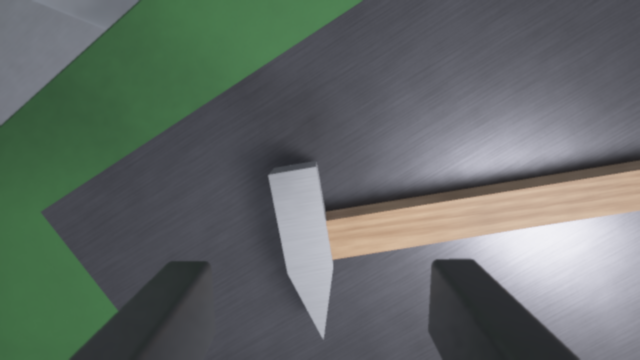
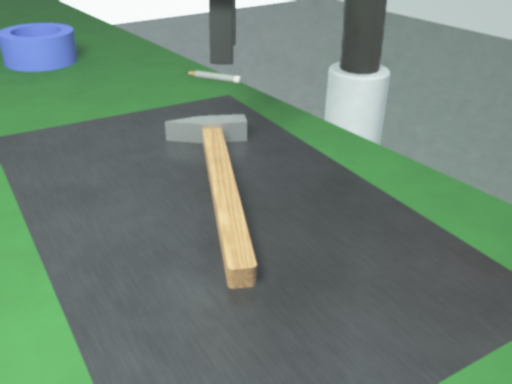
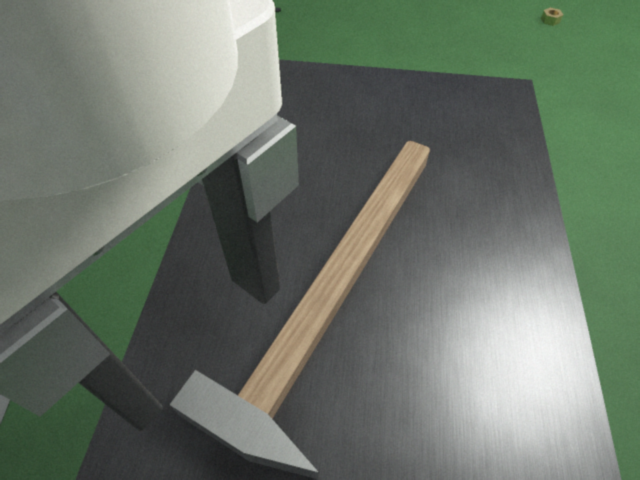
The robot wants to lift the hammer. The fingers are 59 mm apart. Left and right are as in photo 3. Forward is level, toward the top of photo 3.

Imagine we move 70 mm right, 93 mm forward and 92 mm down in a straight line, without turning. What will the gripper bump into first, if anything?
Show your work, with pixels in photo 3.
Path of the gripper's tip: (200, 338) to (343, 270)
Height above the table: 101 mm to 9 mm
After 134 mm, a finger hits the hammer at (357, 230).
Answer: The hammer
